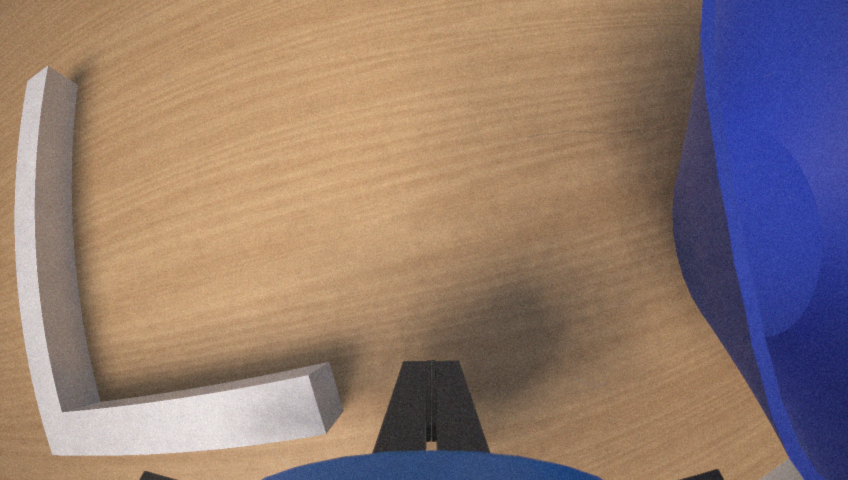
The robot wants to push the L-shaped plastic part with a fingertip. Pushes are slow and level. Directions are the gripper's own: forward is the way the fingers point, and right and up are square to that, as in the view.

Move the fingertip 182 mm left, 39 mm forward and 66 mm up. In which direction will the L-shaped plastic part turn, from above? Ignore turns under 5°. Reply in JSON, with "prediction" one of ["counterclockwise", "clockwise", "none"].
{"prediction": "counterclockwise"}

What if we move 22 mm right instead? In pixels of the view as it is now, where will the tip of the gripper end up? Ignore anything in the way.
(509, 365)
